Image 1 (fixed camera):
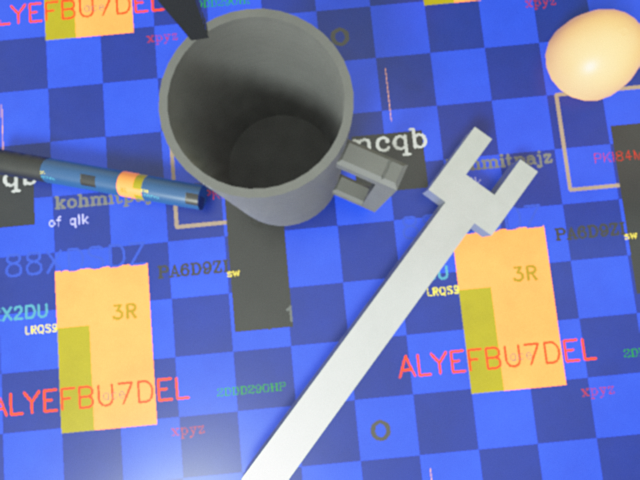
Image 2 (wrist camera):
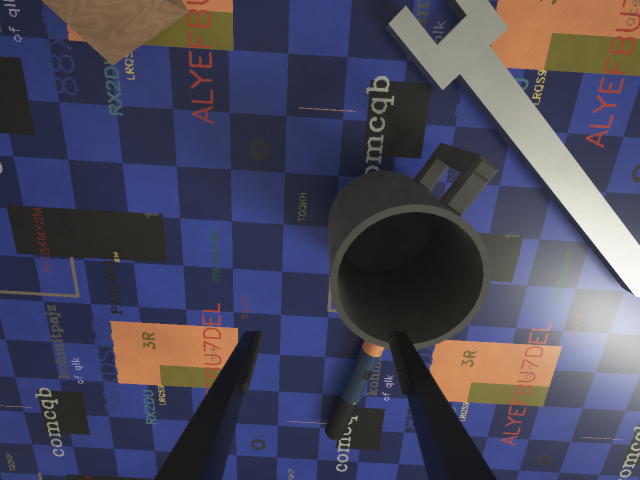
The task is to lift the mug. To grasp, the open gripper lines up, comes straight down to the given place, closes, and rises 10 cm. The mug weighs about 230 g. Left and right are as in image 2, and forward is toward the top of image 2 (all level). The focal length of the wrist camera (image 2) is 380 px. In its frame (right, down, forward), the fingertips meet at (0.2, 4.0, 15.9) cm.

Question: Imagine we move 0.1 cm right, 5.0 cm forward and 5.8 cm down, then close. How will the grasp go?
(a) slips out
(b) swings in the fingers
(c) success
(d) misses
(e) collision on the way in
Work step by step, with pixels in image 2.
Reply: Open fingertips: (275, 188) and (377, 188)
Their height above the table: 6.7 cm
Way in: a finger hits the mug at (398, 206).
Answer: e

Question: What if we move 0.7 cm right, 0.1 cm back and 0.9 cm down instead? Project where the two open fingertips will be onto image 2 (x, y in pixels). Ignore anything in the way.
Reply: (279, 325) and (399, 325)

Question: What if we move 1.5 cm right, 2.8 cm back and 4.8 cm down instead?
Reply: (304, 330) and (398, 330)
